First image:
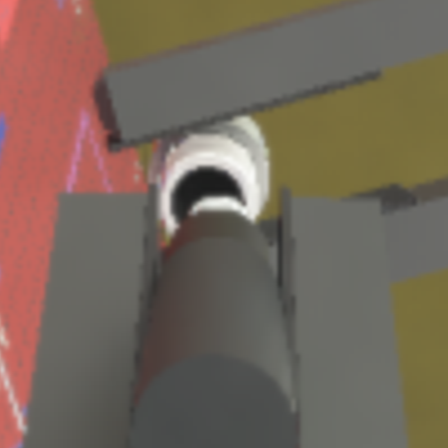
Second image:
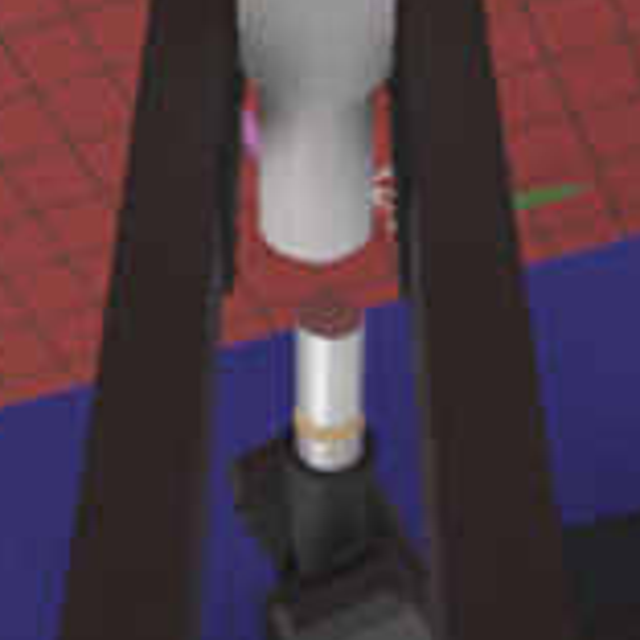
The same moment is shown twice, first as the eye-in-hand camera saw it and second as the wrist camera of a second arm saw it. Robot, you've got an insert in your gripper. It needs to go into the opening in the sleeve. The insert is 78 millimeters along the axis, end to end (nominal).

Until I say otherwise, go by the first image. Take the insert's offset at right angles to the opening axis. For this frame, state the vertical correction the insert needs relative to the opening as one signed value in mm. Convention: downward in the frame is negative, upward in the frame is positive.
+1.0 mm
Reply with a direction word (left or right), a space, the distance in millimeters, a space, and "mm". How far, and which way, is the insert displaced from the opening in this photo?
right 1.1 mm
